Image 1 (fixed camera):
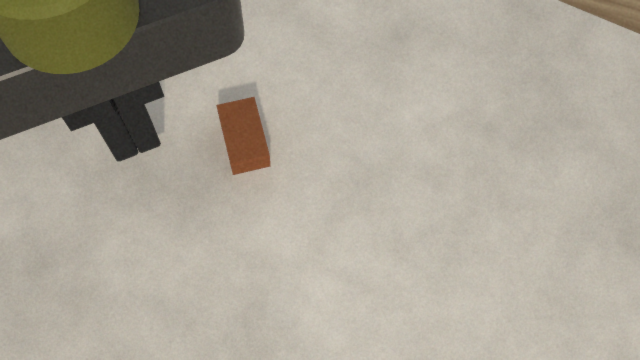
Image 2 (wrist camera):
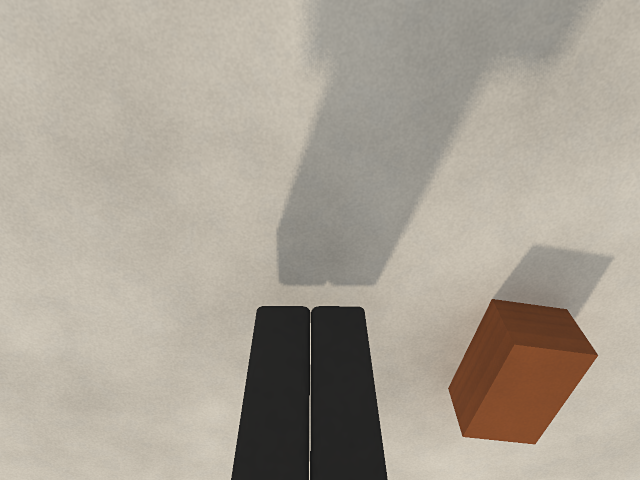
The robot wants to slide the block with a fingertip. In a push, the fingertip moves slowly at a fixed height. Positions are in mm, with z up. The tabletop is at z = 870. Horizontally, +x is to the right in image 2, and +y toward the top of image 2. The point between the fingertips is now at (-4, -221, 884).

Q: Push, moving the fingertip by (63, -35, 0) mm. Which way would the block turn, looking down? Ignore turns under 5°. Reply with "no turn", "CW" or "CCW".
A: CCW
